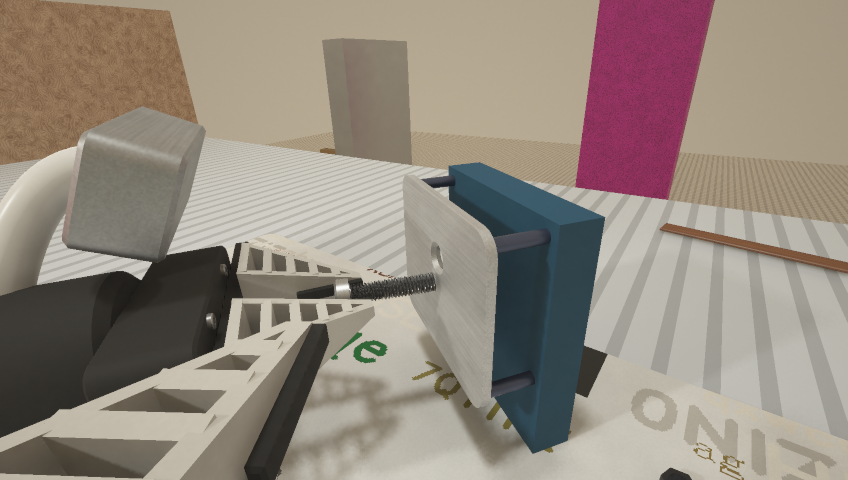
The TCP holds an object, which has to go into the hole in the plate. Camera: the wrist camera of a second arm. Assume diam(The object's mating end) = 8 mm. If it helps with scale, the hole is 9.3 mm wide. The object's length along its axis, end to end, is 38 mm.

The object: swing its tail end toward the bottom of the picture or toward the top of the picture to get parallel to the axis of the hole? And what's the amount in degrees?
3° down
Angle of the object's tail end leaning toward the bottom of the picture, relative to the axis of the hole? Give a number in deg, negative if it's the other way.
-3
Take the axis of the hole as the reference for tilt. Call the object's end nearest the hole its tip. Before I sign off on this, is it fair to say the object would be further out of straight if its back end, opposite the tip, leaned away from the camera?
Yes
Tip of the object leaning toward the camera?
Yes
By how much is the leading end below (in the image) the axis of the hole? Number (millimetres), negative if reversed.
9
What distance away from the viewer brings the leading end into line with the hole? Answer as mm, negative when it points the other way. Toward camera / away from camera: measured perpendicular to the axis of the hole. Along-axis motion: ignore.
-5
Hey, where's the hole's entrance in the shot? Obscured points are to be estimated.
(436, 258)
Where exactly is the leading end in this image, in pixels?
(434, 281)
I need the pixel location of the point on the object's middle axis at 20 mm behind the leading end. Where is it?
(383, 289)
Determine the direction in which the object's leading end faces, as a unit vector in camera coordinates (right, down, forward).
[0.97, -0.12, 0.22]
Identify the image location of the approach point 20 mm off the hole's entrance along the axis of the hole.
(385, 267)
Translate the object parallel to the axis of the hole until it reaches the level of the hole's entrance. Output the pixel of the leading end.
(437, 281)
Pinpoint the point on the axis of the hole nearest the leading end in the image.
(433, 258)
